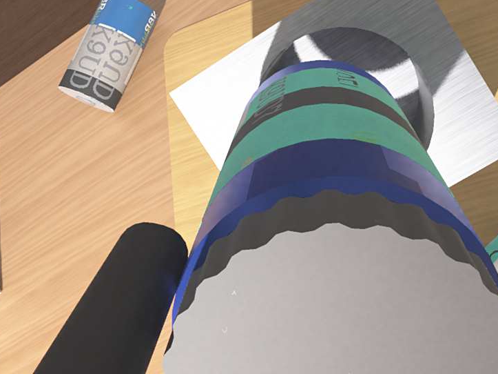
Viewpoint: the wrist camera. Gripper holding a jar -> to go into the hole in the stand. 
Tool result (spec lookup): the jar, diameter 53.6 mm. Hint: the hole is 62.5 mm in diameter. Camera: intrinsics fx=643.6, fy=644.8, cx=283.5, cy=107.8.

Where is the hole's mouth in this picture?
x=342, y=118
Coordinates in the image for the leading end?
x=321, y=141
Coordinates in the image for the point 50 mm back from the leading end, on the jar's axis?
x=326, y=201
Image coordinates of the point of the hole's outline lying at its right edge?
x=434, y=119
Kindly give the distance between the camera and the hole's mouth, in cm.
22.4 cm
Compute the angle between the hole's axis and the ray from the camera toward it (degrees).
11°
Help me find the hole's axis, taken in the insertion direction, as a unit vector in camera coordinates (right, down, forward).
[0.11, -0.17, 0.98]
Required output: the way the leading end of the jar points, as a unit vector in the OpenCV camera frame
[0.03, -0.24, 0.97]
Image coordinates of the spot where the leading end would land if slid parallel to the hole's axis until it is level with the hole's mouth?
x=324, y=129
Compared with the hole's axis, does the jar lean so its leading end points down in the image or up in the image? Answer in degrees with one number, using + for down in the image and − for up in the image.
-4
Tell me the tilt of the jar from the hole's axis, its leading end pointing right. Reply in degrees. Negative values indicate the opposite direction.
-4
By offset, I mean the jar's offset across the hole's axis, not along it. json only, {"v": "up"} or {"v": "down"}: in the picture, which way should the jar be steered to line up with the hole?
{"v": "up"}
